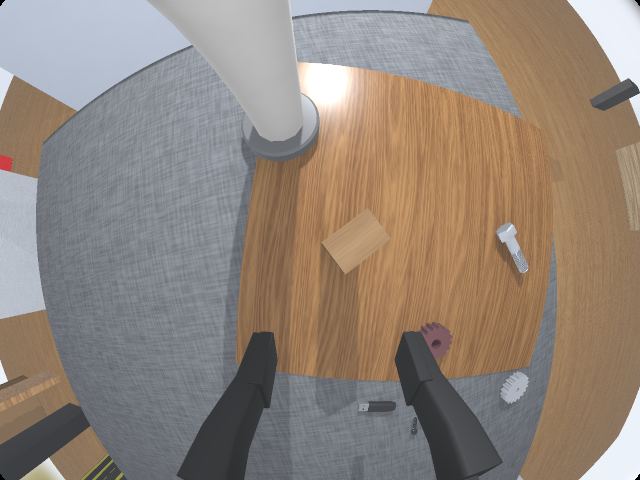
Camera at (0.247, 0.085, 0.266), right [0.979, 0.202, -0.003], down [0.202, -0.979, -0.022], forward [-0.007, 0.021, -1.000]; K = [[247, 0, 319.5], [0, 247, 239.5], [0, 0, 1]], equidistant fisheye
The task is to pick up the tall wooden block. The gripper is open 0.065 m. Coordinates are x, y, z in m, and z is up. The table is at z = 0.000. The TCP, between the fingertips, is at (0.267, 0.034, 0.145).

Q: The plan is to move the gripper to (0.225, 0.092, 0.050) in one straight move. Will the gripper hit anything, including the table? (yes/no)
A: yes
